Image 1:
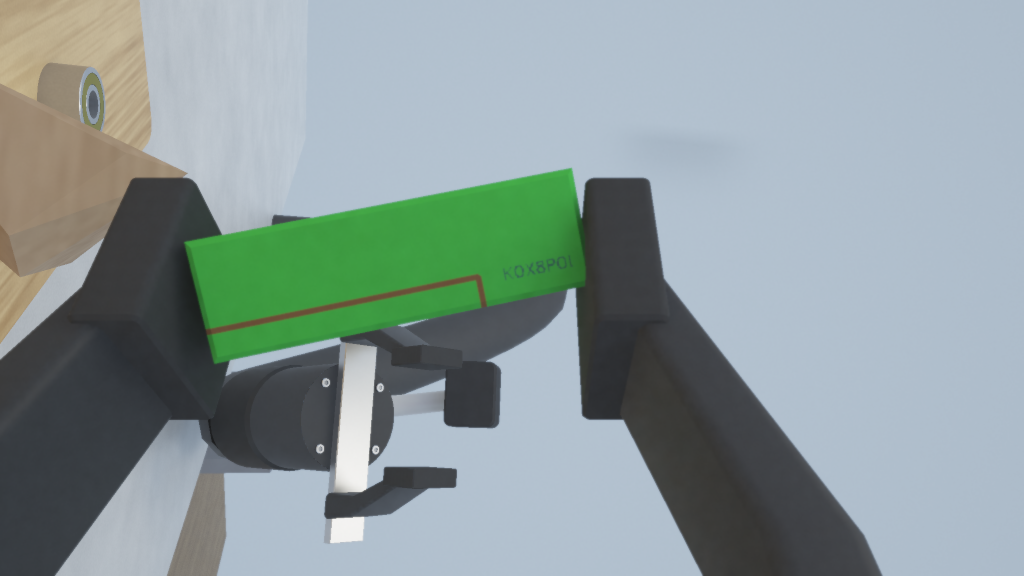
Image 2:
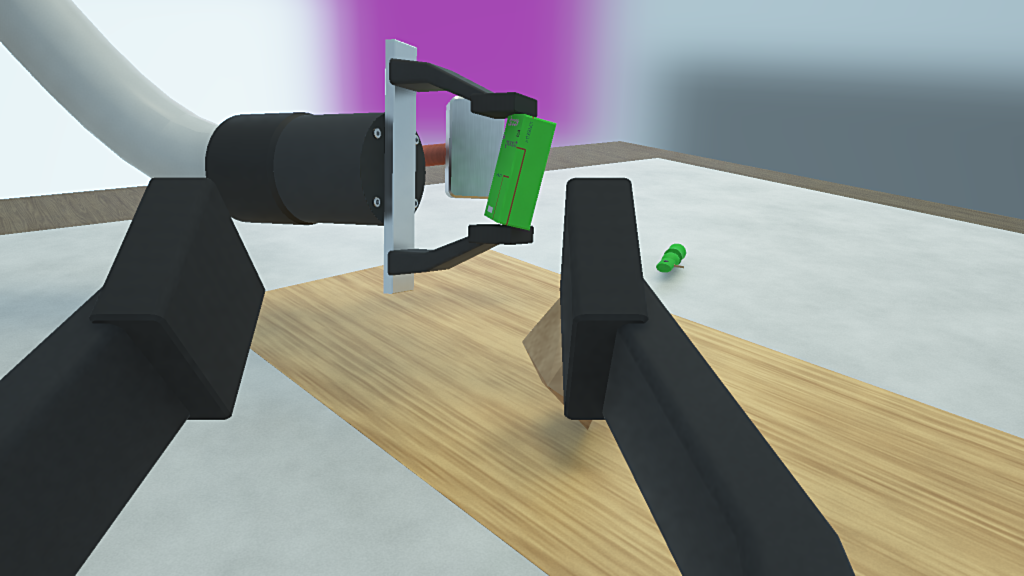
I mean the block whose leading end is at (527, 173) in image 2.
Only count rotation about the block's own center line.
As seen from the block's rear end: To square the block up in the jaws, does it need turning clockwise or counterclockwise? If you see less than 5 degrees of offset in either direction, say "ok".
Clockwise
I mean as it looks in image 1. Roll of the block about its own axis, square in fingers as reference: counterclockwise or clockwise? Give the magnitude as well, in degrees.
Counterclockwise, 11.1 degrees
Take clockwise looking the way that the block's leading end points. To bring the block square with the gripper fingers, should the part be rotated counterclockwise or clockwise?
Clockwise
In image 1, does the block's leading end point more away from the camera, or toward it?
Away
